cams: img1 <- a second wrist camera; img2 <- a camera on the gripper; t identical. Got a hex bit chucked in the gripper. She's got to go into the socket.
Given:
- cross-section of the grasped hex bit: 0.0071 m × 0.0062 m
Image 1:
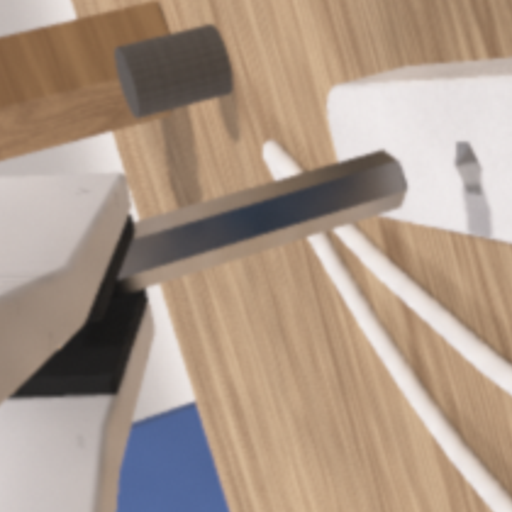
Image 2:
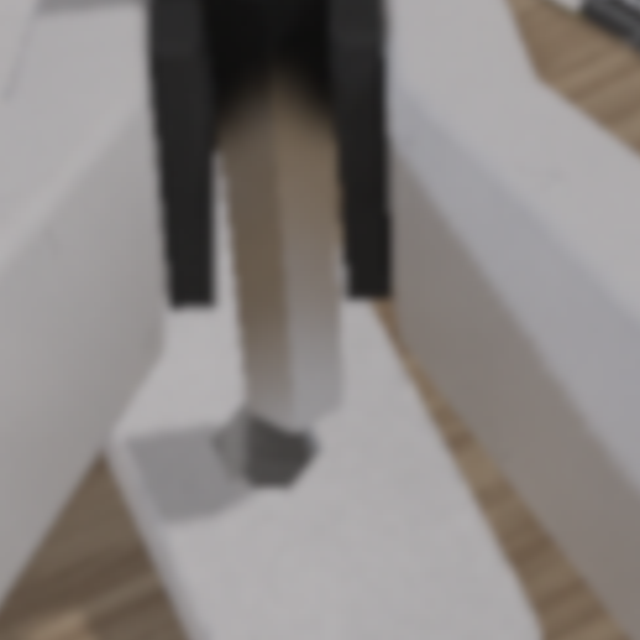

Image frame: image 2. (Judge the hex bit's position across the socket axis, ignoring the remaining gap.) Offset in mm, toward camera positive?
2 mm
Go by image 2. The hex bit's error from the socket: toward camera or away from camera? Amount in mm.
Toward camera, 2 mm.
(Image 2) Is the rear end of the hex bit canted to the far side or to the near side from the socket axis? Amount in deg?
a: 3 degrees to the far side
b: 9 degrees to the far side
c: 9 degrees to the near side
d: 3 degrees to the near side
d
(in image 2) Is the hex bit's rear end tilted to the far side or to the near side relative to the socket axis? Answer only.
Near side
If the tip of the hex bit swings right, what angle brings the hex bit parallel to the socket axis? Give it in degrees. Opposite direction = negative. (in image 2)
1
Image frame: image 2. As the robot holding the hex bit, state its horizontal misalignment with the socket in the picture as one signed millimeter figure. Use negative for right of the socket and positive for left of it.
-2 mm
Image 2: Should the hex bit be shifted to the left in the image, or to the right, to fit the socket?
It should be shifted to the left.
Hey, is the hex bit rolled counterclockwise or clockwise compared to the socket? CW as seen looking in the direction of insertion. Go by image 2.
Clockwise
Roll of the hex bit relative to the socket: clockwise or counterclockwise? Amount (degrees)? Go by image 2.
21 degrees clockwise
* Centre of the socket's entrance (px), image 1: (468, 167)
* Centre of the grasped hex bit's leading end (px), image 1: (395, 177)
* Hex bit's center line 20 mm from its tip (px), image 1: (237, 225)
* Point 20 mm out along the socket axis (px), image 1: (317, 214)
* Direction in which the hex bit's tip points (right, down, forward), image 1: [0.87, -0.30, 0.40]
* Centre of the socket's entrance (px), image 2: (266, 444)
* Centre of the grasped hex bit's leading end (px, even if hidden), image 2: (294, 386)
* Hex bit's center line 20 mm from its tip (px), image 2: (283, 233)
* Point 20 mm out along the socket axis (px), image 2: (243, 292)
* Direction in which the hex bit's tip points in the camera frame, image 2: [0.05, 0.45, 0.89]
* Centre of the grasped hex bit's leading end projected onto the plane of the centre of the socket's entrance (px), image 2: (304, 460)
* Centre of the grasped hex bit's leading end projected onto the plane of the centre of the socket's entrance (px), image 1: (472, 154)
